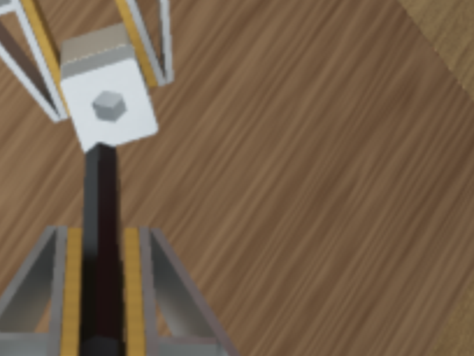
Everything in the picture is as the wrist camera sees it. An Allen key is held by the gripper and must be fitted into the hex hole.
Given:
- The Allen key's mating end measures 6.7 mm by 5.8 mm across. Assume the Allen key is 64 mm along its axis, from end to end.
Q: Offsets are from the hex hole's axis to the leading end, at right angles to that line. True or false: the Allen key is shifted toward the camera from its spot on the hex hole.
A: False
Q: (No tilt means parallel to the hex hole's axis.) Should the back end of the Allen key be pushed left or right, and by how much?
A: Right, 3°
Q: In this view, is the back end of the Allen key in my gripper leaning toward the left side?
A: Yes
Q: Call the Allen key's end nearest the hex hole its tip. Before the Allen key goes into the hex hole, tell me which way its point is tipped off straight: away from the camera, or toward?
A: Toward
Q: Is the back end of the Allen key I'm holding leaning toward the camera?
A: No.
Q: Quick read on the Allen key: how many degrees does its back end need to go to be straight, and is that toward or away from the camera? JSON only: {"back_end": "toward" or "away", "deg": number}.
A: {"back_end": "toward", "deg": 2}
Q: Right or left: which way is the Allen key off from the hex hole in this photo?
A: It's off to the left.
